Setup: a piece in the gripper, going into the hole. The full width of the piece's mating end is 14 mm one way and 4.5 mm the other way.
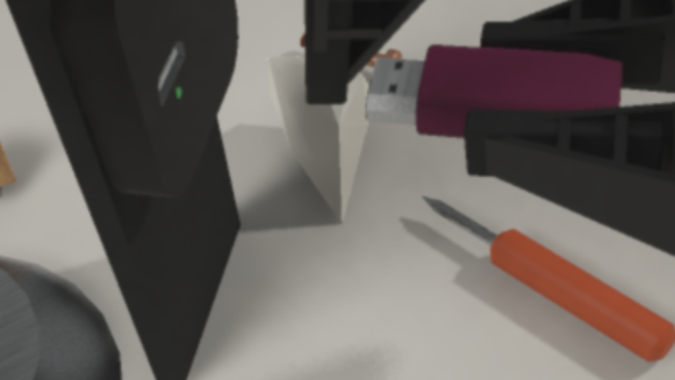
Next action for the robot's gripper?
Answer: It's lined up and straight, so guide it straight in.
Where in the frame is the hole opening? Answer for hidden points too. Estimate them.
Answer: (171, 70)
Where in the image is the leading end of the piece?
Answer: (372, 85)
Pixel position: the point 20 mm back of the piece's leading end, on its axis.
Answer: (485, 93)
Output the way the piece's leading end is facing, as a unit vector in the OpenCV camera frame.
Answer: [-0.97, -0.12, 0.20]
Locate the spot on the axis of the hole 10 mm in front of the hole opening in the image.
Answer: (222, 74)
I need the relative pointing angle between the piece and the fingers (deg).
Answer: 6
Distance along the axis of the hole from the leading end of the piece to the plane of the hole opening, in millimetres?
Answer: 37.9 mm
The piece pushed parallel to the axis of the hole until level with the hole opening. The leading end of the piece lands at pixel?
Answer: (171, 69)
